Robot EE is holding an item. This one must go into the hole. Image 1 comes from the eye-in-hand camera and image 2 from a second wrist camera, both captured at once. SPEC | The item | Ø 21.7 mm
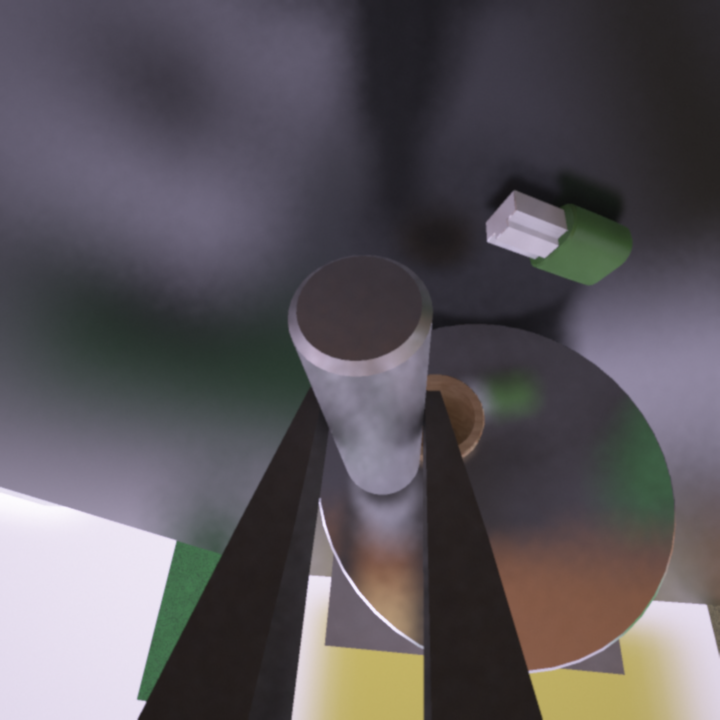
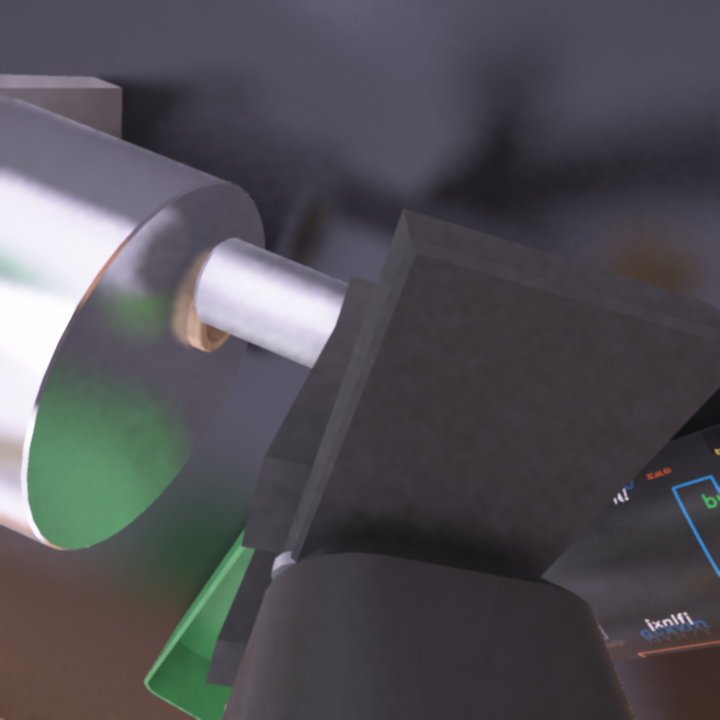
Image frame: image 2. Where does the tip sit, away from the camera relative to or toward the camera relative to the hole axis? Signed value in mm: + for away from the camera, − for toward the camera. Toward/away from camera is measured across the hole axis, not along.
-21.7

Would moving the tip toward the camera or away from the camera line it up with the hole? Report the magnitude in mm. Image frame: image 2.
away, 21.7 mm

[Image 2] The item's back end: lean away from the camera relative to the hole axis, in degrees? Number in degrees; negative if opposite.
-1.0

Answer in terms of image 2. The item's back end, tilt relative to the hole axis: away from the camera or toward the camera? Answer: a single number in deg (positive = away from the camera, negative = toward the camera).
-1.0

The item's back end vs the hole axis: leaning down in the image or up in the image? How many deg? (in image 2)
down, 0.3 deg
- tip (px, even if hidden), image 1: [382, 458]
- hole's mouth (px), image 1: [437, 414]
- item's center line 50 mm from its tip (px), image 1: [371, 386]
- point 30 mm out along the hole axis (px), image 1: [445, 369]
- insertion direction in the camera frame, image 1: [0.08, 0.48, 0.87]
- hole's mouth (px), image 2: [227, 306]
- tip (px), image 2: [215, 278]
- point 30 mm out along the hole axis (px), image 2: [323, 345]
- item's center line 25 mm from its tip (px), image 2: [310, 317]
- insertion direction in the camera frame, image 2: [-0.92, -0.38, 0.06]
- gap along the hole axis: 2.8 mm
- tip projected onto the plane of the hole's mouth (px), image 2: [205, 274]
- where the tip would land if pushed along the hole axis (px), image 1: [382, 460]

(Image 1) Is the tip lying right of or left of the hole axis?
left

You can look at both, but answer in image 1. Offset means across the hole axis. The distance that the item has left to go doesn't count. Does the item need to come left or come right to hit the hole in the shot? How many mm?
Right, 16.0 mm
